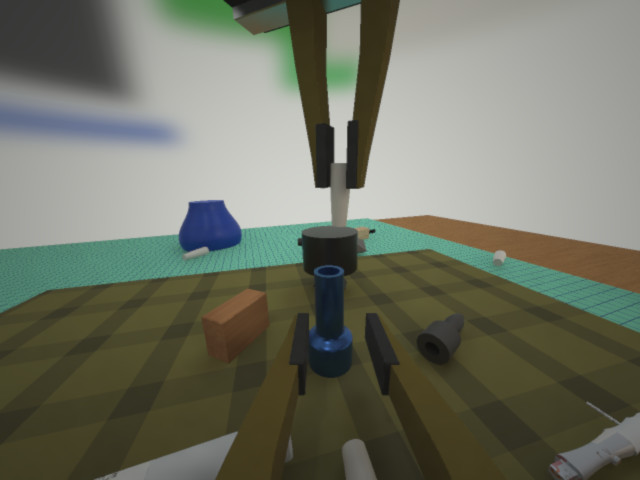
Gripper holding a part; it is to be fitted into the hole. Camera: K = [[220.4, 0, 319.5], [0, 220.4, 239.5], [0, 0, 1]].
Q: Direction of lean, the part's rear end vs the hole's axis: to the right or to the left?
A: right
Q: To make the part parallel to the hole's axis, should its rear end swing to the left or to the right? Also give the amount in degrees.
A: left, 2 deg
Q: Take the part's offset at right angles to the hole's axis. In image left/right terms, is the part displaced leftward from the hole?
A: No
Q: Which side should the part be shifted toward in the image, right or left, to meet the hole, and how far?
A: Left, 6 mm
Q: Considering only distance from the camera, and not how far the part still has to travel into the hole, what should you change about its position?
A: Move it closer to the camera
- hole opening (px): (328, 271)
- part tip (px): (339, 225)
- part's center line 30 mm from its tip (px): (340, 175)
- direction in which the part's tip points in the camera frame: [-0.01, 0.96, 0.27]
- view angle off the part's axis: 78 deg
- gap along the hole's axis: 21 mm
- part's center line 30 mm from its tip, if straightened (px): (338, 175)
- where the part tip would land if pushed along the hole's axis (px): (339, 257)
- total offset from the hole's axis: 24 mm
